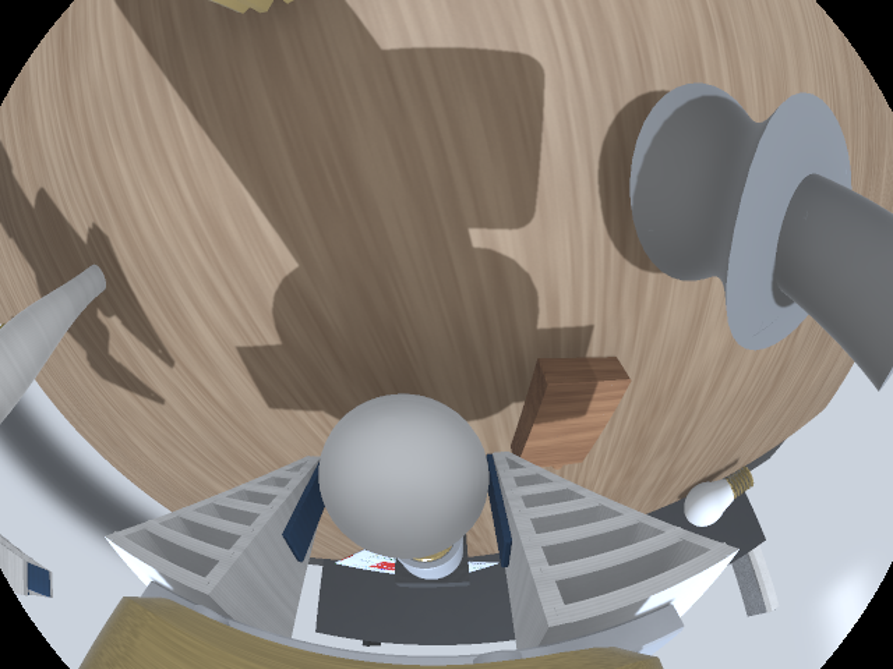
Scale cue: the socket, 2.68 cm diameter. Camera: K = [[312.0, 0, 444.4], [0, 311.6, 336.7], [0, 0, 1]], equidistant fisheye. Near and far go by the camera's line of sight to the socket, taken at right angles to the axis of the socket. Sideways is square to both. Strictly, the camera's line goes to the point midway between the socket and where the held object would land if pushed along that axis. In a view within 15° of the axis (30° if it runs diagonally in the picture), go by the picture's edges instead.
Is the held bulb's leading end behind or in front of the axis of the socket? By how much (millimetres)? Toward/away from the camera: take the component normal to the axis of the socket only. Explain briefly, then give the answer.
Leading end at (424, 533), socket at (425, 534)
Gap along the axis ≈ 7.8 mm
Pushed straight in, it lands at (426, 538)
Its miss has a component of 4.2 px toward the viewer
Scale that way ≈ 2.07 px/mm
Offset = 4.2 / 2.07 = 2.0 mm
So: 2.0 mm in front
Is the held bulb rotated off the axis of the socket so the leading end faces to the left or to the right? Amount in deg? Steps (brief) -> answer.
Leading end at (424, 533)
50 mm back along its center line: (406, 483)
If it were straight, that would be at (406, 483)
The difference has a component of 0.0 px to the left
At about 3.5 px/mm, that's 0.0 / 3.5 = 0.0 mm
Its tail end leans asin(0.0 / 50) = 0° that way
So: 0°
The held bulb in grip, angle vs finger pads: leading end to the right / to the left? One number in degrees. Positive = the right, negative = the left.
0
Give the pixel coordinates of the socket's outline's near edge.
(435, 561)
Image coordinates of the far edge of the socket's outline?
(415, 509)
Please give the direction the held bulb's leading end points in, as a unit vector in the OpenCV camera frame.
[0.05, 0.80, 0.60]
